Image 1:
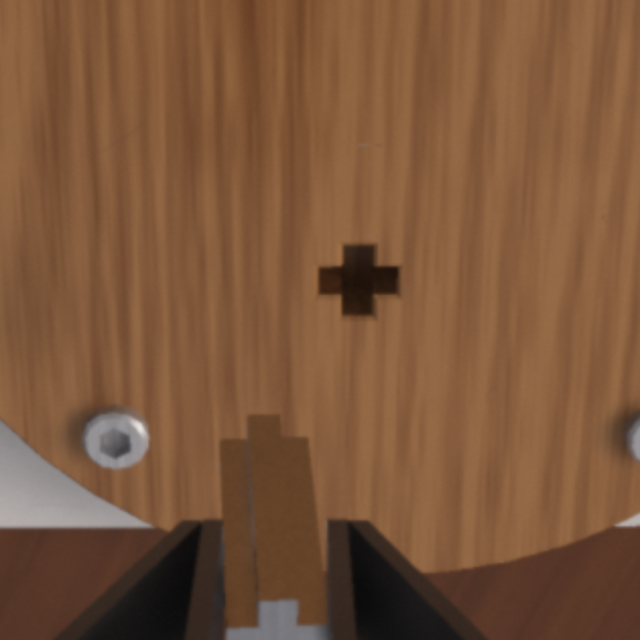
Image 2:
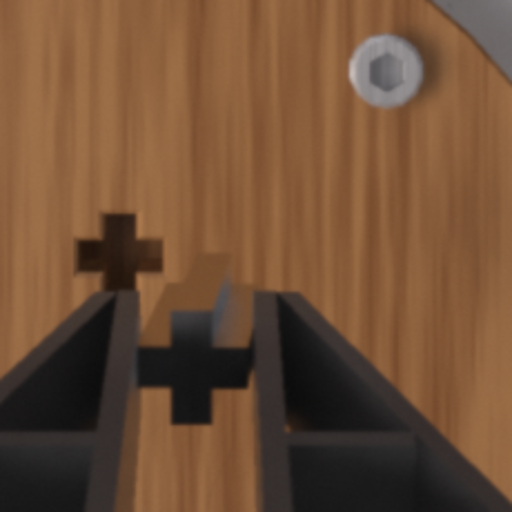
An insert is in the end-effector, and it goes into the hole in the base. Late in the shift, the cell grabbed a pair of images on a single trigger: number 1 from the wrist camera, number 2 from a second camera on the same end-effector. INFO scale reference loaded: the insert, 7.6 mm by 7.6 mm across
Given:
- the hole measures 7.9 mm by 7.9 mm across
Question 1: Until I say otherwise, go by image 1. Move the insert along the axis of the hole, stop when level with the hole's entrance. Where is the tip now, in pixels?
(268, 301)
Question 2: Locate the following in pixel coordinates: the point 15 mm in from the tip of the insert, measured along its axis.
(272, 563)
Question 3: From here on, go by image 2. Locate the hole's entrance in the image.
(120, 256)
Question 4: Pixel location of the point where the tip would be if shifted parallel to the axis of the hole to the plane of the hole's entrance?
(216, 233)
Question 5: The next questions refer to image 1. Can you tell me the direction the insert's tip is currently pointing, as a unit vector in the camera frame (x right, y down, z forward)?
[-0.06, -0.42, 0.91]
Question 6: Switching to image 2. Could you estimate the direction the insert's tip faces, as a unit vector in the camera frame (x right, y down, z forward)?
[0.06, 0.04, 1.00]
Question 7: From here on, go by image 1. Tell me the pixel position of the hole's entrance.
(357, 282)
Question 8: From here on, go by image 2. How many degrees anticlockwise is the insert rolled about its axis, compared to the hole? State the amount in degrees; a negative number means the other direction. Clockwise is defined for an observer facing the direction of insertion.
0
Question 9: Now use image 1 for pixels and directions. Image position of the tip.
(263, 451)
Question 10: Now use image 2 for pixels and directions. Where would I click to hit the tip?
(214, 301)
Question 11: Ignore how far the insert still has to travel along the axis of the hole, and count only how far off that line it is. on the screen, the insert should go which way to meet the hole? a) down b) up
a
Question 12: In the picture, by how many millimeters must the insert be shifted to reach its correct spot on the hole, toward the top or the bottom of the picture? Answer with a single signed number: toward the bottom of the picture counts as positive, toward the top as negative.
+2 mm
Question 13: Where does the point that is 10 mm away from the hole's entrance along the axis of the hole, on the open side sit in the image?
(114, 280)
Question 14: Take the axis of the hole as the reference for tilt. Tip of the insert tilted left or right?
Right
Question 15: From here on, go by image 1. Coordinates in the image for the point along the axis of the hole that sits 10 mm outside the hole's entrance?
(360, 332)
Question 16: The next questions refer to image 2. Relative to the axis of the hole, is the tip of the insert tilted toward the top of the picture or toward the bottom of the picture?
Down
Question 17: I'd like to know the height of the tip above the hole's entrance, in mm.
27 mm
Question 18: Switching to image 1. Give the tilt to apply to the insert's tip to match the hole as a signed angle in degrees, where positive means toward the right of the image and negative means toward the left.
+3°
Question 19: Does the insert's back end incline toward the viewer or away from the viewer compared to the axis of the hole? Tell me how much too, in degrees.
Away, 3°
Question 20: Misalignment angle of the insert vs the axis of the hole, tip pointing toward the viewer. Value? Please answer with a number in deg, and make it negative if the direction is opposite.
3
